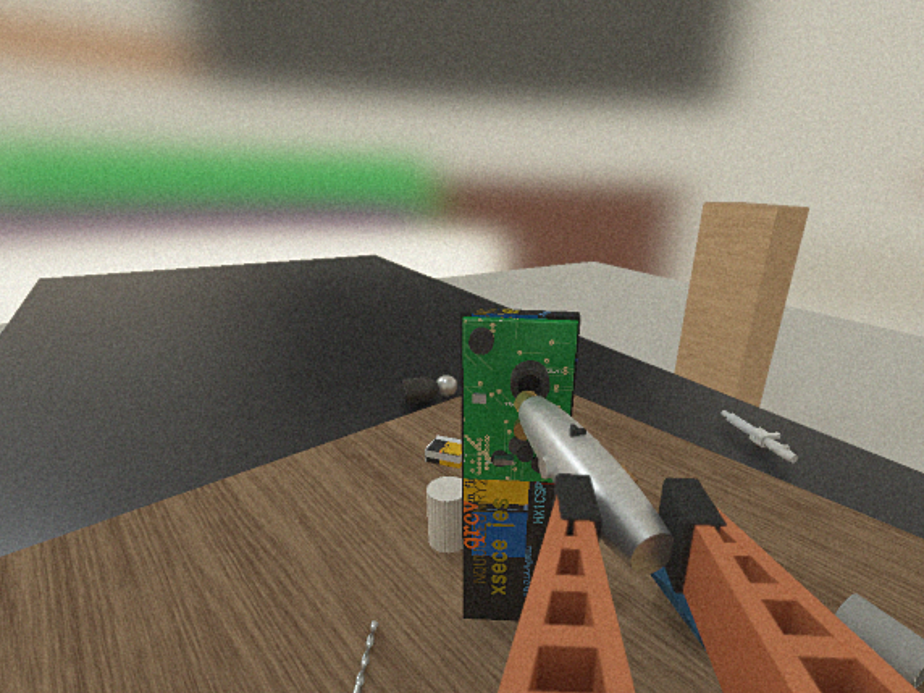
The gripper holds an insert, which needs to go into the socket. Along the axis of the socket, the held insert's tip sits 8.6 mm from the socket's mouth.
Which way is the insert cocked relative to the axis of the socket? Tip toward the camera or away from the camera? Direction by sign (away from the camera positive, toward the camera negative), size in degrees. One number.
-2
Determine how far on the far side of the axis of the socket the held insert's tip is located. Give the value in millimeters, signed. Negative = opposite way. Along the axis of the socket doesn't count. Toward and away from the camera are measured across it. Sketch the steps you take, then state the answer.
Tip at (525, 401), socket at (530, 387)
Gap along the axis ≈ 8.6 mm
Pushed straight in, it lands at (525, 389)
Its miss has a component of 2.2 px away from the camera
Scale that way ≈ 2.91 px/mm
Offset = 2.2 / 2.91 = 0.8 mm
So: 0.8
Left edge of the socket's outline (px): (517, 387)
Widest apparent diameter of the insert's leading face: 25 px
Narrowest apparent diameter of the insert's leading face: 21 px
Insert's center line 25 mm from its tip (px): (560, 442)
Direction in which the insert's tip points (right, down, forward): [-0.32, -0.39, 0.86]
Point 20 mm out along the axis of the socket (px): (531, 416)
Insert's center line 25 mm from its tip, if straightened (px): (526, 444)
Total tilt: 20°
